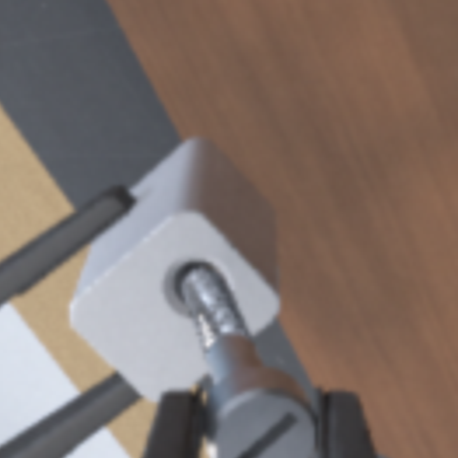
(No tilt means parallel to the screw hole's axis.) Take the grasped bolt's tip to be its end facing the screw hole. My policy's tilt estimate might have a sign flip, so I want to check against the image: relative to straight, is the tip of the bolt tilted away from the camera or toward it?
The tip is tilted away from the camera.

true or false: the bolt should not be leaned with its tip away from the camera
true

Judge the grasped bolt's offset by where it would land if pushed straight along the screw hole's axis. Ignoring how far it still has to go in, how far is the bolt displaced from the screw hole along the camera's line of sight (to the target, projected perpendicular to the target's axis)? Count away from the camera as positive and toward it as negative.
-8 mm

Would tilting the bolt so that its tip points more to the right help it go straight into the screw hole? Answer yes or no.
yes

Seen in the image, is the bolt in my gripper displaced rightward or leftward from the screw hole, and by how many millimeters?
Rightward, 1 mm

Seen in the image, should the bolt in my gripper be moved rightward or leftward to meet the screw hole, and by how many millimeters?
Leftward, 1 mm

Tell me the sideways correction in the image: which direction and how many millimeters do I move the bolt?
Left, 1 mm
